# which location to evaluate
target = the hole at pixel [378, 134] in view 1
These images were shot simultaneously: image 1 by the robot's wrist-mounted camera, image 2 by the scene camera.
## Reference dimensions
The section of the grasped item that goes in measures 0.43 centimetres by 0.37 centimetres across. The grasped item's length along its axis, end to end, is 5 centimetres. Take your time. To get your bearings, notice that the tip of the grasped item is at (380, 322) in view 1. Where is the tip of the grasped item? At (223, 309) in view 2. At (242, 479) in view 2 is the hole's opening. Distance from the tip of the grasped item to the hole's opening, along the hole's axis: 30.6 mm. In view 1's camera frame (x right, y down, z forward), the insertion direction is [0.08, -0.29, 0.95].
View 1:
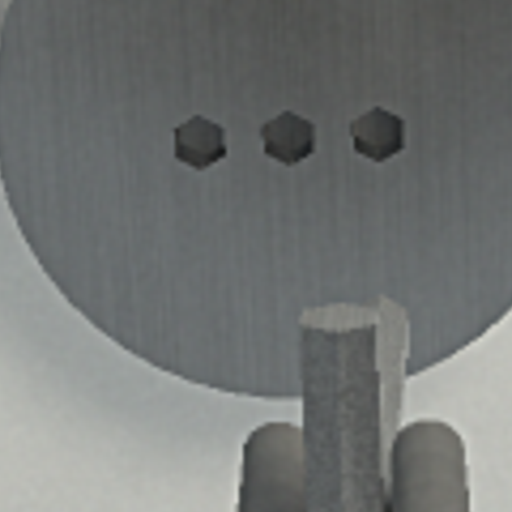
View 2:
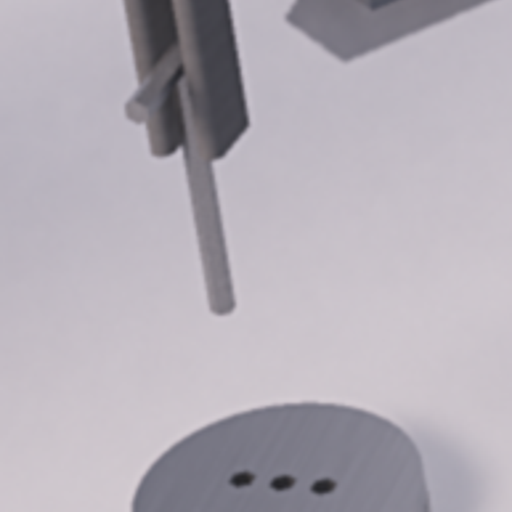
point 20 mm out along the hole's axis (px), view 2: (221, 382)
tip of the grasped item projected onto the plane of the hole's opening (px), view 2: (255, 458)
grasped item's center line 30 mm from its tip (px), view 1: (362, 492)

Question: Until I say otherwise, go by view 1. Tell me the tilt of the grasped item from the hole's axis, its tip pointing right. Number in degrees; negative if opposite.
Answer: 2

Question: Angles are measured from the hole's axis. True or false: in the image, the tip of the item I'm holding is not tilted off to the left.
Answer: True
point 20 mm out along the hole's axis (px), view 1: (379, 202)
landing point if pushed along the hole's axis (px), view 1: (378, 202)

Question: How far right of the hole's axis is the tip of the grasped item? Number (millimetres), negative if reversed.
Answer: 0
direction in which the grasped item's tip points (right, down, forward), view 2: [0.03, 0.81, 0.59]

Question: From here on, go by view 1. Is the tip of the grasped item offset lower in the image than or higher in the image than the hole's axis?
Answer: lower

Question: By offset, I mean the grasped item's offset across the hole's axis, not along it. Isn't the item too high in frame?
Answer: No
